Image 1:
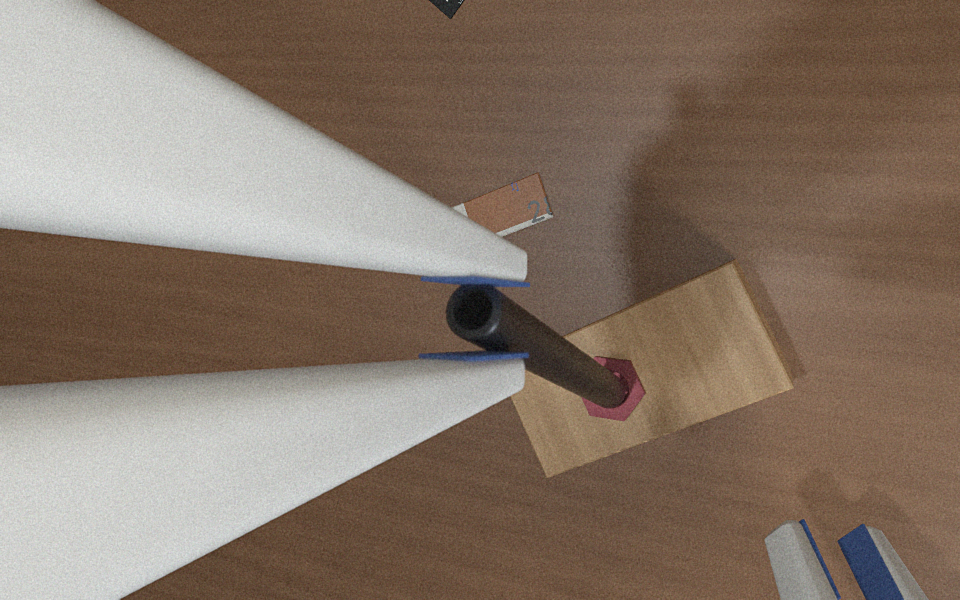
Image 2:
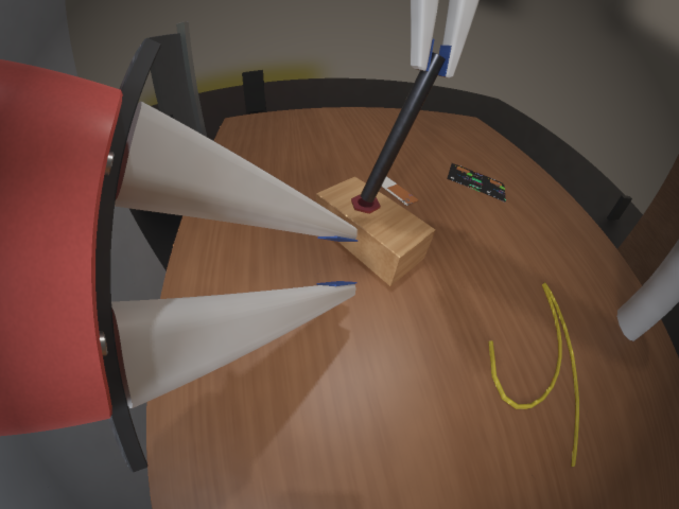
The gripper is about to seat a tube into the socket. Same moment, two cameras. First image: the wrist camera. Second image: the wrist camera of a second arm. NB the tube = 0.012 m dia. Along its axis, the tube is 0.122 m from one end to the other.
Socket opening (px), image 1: (609, 389)
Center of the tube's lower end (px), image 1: (608, 391)
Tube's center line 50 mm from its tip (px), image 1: (570, 368)
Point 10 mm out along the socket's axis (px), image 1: (603, 395)
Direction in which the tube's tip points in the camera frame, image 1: [0.38, 0.24, 0.89]
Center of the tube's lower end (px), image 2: (367, 197)
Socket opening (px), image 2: (365, 202)
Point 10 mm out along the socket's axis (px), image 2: (367, 192)
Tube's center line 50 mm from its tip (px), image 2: (394, 143)
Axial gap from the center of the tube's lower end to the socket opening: 4.6 mm
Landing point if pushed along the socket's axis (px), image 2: (366, 202)
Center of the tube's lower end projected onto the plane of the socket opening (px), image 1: (611, 388)

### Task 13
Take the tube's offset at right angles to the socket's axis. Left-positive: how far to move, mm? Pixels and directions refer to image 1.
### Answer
0.6 mm

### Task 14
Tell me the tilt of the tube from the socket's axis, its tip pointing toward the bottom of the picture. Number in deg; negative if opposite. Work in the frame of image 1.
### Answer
19

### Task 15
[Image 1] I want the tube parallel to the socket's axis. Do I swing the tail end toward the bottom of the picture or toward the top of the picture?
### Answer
Down
